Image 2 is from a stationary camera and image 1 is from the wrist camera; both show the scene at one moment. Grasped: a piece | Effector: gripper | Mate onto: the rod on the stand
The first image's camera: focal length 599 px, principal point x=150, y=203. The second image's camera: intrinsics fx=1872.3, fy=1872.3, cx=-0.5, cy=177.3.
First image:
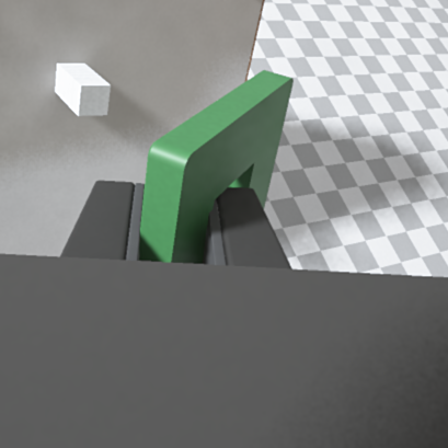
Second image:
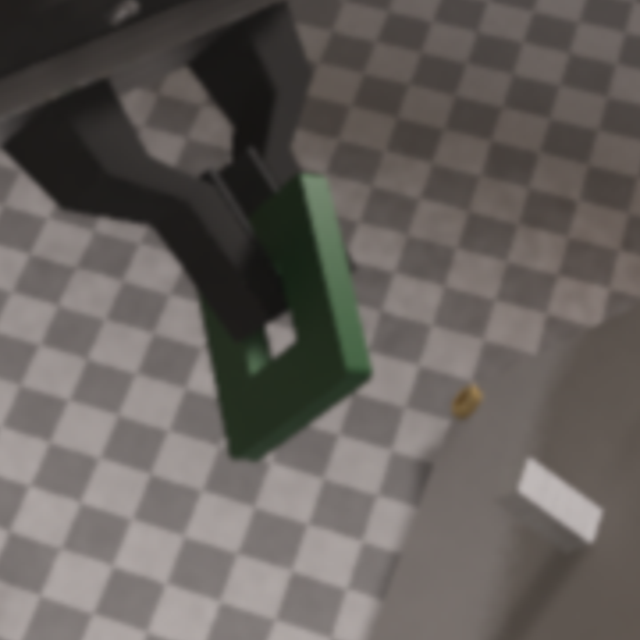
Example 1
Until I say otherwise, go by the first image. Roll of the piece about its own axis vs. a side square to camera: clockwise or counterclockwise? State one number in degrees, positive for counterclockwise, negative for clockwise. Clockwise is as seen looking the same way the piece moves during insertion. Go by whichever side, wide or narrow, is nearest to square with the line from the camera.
+34.4

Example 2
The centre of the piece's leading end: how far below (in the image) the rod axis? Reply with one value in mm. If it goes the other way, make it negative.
+1

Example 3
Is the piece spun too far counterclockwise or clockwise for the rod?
Counterclockwise

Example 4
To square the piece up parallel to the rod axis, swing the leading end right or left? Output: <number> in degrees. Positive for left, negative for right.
-32.6
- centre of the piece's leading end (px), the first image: x=198, y=207
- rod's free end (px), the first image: x=94, y=100
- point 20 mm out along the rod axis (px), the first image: x=137, y=141
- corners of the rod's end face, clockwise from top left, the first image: x=80, y=85, x=110, y=85, x=107, y=115, x=78, y=115
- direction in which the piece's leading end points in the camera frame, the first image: [-0.85, -0.35, 0.40]
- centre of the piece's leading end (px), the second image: x=290, y=321
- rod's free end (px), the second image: x=510, y=479
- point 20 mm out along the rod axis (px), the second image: x=407, y=404
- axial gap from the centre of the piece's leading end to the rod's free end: 42 mm
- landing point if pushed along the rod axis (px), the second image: x=508, y=478
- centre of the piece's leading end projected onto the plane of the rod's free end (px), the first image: x=92, y=104

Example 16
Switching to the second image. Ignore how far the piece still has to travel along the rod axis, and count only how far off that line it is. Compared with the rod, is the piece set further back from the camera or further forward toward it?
Further back

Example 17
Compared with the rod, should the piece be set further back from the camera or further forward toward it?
Further forward
